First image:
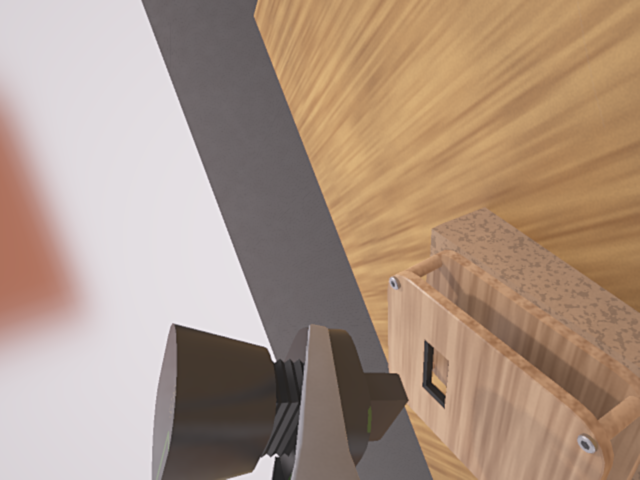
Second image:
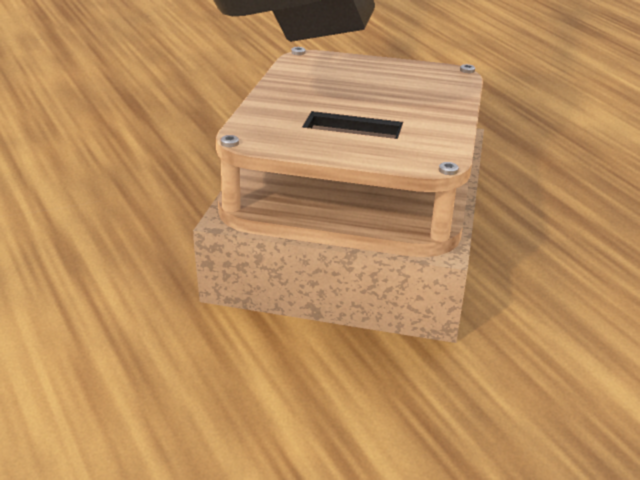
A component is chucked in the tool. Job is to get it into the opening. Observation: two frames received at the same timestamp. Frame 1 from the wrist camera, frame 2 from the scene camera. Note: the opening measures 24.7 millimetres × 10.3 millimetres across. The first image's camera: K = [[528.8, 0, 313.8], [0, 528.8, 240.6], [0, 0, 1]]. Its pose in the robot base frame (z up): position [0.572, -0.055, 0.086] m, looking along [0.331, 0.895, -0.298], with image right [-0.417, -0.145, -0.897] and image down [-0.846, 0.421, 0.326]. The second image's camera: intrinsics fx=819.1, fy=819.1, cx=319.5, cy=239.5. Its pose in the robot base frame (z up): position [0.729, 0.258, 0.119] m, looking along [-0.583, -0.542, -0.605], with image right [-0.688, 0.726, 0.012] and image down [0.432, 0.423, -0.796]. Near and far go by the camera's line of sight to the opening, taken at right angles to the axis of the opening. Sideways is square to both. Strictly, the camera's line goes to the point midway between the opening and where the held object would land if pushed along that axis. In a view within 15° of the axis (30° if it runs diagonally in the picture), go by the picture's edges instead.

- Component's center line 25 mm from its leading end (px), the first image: [317, 408]
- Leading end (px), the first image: [389, 407]
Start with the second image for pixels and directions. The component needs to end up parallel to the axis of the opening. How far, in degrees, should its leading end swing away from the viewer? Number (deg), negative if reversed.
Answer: -14
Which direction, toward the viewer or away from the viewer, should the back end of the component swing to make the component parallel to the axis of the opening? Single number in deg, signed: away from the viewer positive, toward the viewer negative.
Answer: 14
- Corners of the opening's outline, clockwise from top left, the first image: [426, 342], [446, 361], [442, 406], [423, 387]
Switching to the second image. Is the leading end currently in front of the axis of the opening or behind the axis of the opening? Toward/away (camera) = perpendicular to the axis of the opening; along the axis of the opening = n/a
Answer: Behind
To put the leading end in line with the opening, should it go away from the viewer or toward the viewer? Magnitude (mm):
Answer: 7.7 mm toward
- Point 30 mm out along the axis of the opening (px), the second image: [359, 17]
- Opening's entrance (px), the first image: [434, 374]
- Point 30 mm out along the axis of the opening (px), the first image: [366, 417]
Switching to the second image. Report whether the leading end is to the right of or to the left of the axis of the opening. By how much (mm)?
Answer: 7.2 mm left
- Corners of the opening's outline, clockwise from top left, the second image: [314, 112], [399, 122], [394, 137], [305, 126]
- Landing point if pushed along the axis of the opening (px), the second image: [328, 112]
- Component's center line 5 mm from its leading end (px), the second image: [324, 10]
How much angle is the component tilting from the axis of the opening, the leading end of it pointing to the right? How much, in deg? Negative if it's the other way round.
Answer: 24
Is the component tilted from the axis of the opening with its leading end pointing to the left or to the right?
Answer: Right
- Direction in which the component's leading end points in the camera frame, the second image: [0.39, 0.66, 0.64]
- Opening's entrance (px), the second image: [353, 124]
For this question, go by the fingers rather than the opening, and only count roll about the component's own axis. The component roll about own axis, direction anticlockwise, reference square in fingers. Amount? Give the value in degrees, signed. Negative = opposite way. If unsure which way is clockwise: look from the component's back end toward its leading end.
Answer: -17
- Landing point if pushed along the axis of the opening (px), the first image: [448, 370]
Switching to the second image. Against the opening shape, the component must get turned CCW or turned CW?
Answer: CCW
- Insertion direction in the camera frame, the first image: [0.85, -0.38, 0.37]
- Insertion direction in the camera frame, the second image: [-0.03, 0.85, 0.52]
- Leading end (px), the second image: [331, 25]
